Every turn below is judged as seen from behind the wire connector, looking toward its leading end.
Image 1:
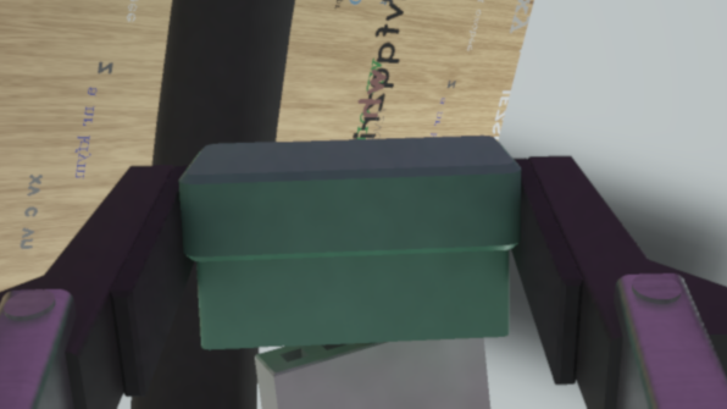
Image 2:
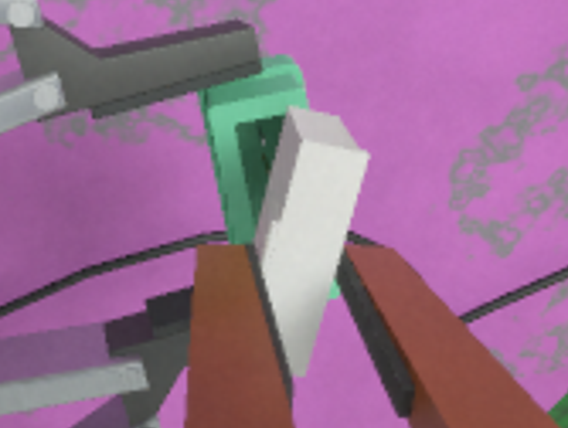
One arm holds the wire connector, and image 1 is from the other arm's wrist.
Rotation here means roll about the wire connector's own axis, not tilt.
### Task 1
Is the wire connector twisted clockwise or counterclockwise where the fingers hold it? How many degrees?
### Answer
Clockwise, 11 degrees

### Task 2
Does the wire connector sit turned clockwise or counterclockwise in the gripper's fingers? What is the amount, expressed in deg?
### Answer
Clockwise, 11 degrees
